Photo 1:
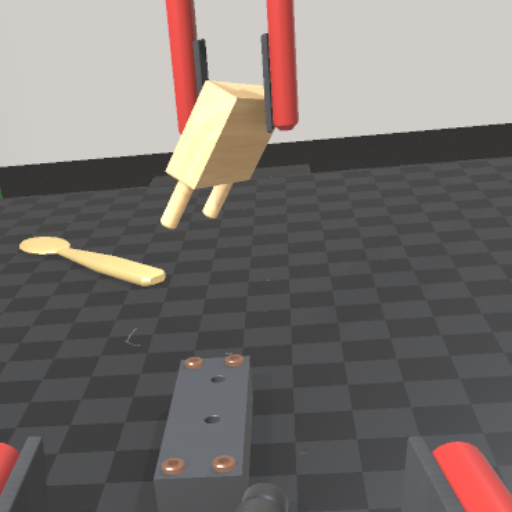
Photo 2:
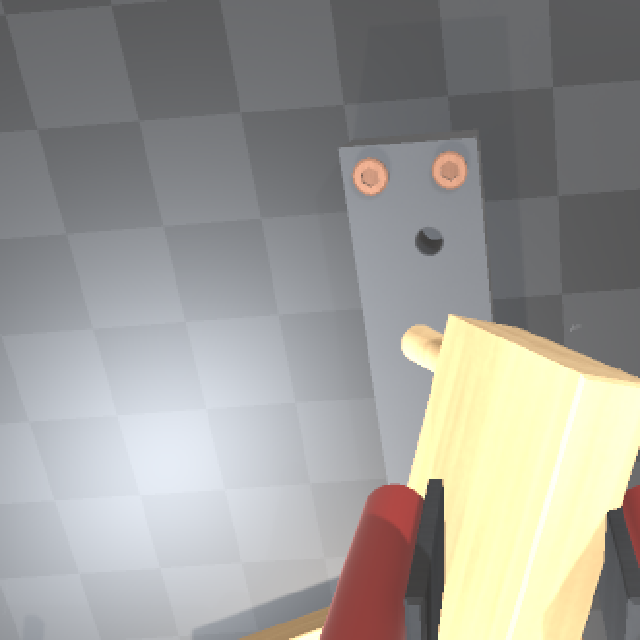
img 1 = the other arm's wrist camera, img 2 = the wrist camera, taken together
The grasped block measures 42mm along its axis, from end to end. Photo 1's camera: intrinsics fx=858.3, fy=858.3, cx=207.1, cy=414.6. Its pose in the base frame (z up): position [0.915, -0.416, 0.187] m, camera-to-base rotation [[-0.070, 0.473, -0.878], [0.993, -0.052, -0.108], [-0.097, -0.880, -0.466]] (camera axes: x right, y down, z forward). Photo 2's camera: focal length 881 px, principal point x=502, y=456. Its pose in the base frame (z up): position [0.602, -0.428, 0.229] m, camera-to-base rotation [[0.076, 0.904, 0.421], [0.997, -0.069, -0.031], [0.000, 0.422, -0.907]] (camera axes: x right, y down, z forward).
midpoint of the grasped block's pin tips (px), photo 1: x=189, y=220
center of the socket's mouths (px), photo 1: x=215, y=398
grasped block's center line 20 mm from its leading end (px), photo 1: x=216, y=162
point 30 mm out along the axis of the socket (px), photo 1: x=206, y=317
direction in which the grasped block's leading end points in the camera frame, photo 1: [-0.43, 0.77, 0.47]
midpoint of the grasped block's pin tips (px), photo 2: x=392, y=446
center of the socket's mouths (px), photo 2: x=437, y=316
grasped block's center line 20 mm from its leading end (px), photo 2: x=460, y=499
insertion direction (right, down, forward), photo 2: [0.00, -0.42, 0.91]
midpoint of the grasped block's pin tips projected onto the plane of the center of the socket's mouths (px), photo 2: x=426, y=320
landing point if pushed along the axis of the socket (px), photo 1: x=208, y=399
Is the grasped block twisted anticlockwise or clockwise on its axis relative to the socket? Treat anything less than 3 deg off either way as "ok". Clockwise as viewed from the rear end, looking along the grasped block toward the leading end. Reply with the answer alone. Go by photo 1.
clockwise
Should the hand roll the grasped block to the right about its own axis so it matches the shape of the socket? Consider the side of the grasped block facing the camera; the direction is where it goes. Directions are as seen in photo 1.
yes
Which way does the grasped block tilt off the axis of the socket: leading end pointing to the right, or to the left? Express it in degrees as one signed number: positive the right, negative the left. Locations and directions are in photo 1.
-31
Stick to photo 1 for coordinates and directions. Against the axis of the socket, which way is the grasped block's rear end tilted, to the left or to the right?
right
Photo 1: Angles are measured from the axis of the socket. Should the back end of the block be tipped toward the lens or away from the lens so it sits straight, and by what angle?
Away from the lens, 5°
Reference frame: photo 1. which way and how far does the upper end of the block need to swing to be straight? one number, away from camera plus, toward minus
+5°
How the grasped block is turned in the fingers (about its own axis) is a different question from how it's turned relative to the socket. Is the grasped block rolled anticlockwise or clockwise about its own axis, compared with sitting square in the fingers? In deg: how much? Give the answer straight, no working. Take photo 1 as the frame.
17 deg clockwise
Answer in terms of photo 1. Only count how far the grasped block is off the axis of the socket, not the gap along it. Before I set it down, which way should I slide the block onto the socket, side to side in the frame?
Right
